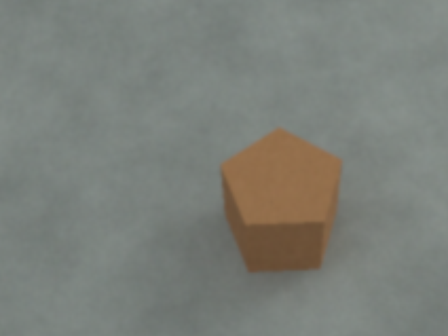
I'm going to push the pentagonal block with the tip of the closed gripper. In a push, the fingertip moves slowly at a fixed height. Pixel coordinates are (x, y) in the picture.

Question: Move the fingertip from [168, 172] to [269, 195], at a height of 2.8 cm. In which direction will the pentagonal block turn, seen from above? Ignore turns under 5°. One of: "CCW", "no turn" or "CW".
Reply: no turn
